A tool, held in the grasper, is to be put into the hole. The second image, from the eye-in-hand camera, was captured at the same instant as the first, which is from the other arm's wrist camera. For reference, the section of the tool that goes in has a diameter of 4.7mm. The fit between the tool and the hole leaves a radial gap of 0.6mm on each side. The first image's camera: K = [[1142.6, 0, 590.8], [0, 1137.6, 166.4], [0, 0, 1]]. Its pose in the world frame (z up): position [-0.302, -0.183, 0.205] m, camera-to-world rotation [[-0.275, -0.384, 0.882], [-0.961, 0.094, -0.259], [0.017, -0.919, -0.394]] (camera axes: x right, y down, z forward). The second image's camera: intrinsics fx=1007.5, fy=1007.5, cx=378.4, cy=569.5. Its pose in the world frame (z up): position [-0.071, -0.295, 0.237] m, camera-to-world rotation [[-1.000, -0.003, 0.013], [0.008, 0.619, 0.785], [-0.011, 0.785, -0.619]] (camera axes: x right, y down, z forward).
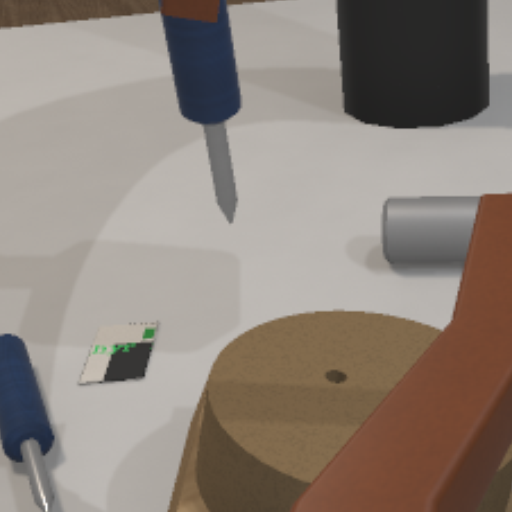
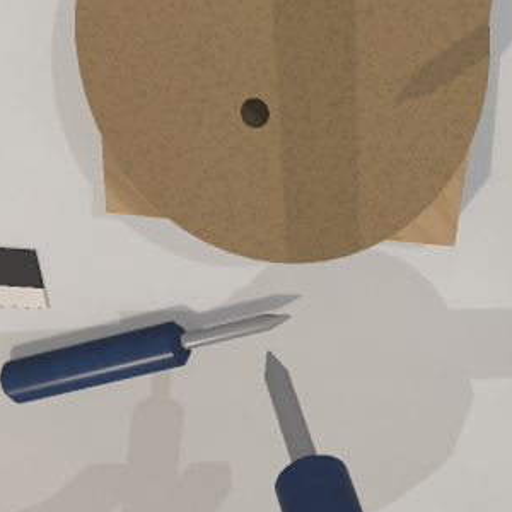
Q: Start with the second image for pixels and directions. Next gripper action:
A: Tilt the tool's tail end 19 degrees left and 9 degrees towards the camera, pivoting on its tip. Shift the tool 0.012 m left and 0.029 m towards the camera. Then push it straight in.
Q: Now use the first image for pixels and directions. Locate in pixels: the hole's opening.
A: (336, 376)
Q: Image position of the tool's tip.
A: (231, 222)
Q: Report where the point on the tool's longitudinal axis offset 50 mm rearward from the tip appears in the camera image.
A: (200, 46)
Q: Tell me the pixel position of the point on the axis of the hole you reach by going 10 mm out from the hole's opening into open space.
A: (342, 344)
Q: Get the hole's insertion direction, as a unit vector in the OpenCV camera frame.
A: [-0.24, 0.91, 0.35]
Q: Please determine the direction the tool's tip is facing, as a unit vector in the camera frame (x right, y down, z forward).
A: [-0.07, 0.77, 0.64]
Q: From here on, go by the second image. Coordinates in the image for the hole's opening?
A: (255, 113)
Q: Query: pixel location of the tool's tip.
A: (268, 351)
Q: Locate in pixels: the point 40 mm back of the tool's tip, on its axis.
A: (319, 504)
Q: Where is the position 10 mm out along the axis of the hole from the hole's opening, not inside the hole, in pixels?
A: (250, 126)
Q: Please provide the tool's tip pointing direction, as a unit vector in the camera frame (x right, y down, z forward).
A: [-0.28, -0.77, 0.58]
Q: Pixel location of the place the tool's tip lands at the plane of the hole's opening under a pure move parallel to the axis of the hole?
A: (282, 263)
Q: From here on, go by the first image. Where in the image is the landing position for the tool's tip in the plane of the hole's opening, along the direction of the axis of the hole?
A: (208, 377)
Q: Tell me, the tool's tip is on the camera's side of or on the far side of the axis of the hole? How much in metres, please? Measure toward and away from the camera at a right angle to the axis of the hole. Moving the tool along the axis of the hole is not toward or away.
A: Camera's side, 0.007 m
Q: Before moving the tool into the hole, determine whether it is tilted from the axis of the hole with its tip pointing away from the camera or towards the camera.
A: Away
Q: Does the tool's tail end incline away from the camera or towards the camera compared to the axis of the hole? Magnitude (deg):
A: Towards, 17 degrees
